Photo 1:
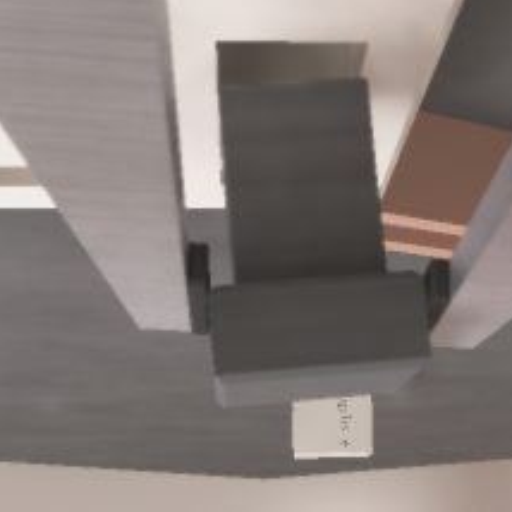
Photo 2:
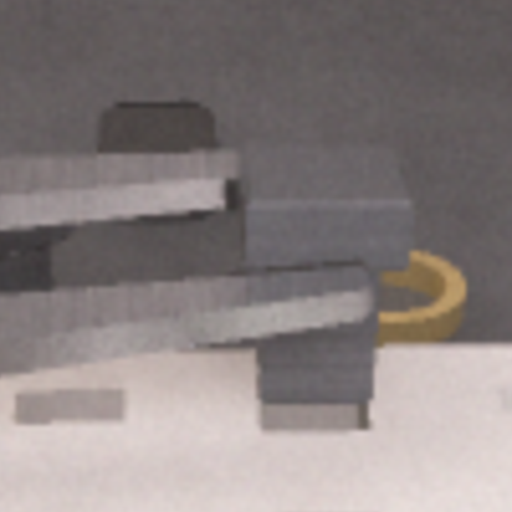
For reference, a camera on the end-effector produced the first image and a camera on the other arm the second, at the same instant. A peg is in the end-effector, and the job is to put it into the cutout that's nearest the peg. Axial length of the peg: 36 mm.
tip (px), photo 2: (312, 379)
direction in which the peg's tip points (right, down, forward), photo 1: [-0.10, -0.99, 0.04]
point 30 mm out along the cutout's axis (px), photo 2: (318, 239)
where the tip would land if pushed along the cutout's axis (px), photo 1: (288, 72)
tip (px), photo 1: (288, 107)
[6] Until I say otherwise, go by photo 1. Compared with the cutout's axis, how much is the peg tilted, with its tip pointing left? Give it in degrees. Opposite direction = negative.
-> 4
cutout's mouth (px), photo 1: (288, 73)
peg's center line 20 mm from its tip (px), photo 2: (318, 267)
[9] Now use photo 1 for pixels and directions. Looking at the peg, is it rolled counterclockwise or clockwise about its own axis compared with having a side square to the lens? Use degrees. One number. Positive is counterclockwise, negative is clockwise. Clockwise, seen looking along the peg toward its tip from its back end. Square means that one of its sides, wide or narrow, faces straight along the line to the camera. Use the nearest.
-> -5
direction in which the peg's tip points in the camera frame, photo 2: [0.00, 0.83, 0.55]
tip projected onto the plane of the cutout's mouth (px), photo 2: (311, 402)
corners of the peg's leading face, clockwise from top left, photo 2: (258, 356), (358, 356), (368, 403), (264, 403)
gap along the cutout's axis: 4.4 mm
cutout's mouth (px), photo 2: (312, 401)
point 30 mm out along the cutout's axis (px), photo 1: (293, 307)
